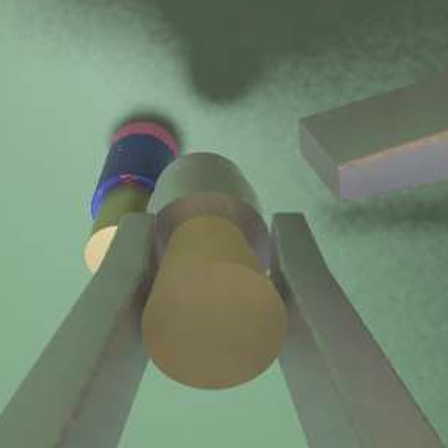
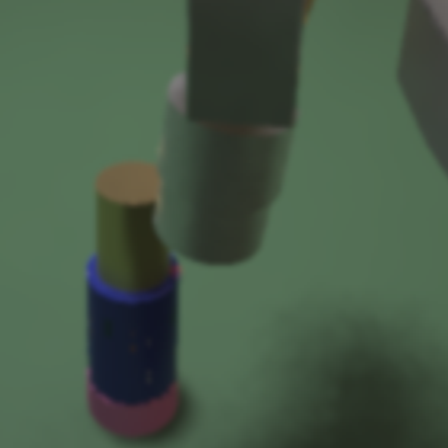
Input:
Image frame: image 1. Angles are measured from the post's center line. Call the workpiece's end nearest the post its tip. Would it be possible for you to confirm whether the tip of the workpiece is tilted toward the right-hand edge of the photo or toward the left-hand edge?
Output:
It is tilted toward the left-hand edge.

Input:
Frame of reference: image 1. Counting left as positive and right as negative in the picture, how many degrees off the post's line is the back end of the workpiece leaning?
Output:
-1.8°

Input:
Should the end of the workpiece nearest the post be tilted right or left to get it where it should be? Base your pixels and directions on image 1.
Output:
right

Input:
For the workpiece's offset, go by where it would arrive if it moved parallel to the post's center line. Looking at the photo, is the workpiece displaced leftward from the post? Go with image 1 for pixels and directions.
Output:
No

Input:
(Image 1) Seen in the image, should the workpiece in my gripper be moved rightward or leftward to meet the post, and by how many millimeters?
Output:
Leftward, 18.8 mm

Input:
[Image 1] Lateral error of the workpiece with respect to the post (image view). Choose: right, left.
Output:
Right

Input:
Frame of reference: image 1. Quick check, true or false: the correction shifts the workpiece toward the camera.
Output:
False

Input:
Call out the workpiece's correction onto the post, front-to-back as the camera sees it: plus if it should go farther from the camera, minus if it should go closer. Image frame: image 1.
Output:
+23.8 mm

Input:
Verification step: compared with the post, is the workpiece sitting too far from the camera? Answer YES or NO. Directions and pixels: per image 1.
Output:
NO

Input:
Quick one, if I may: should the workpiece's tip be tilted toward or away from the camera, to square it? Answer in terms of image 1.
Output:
Toward
